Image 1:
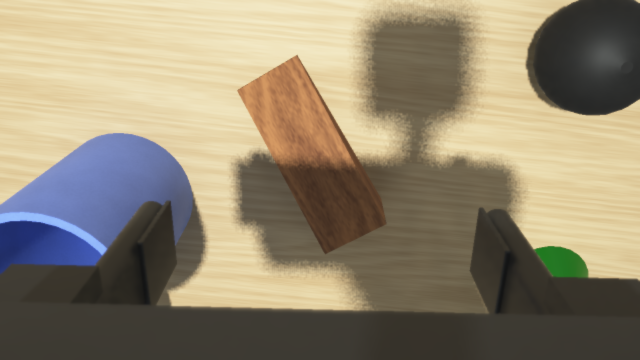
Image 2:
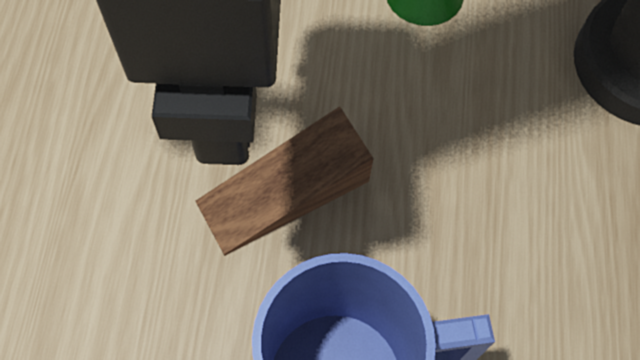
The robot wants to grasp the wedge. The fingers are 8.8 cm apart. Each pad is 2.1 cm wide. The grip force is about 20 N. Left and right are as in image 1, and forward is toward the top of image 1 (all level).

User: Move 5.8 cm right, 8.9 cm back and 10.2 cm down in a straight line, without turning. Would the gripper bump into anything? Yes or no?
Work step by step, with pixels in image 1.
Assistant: Path of the gripper's tip: (323, 236) to (433, 292)
Height above the table: 13.6 cm to 3.3 cm
Nothing is in the way.
Answer: No
